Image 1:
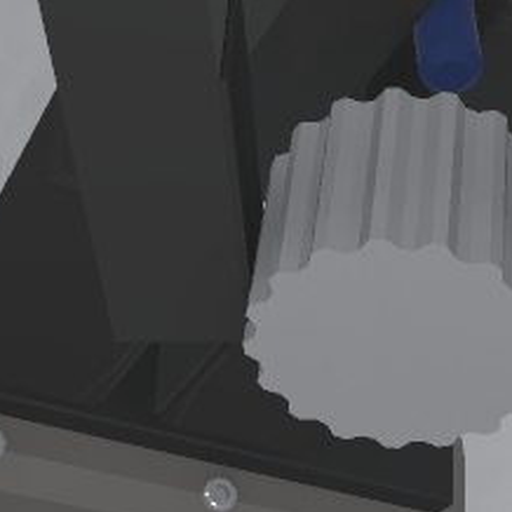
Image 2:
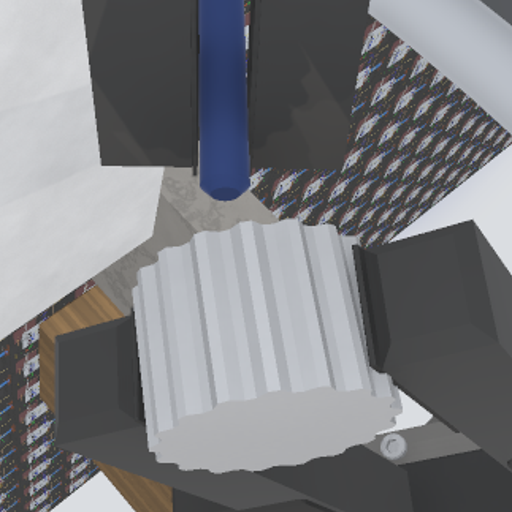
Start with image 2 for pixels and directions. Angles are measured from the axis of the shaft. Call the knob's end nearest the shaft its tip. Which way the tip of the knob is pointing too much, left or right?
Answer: It points too much to the left.
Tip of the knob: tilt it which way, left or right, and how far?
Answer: 6.8° to the right
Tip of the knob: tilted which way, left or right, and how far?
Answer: 6.8° to the left
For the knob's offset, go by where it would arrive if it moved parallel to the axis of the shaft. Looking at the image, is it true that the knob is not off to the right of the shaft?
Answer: No
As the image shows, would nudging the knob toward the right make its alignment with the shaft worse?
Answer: Yes
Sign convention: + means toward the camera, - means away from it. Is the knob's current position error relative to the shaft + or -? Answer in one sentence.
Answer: The error is +.
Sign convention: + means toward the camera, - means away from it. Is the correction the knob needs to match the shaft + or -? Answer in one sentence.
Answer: The correction is -.
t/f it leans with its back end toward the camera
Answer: true
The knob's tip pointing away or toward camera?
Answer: away
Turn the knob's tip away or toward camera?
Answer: toward
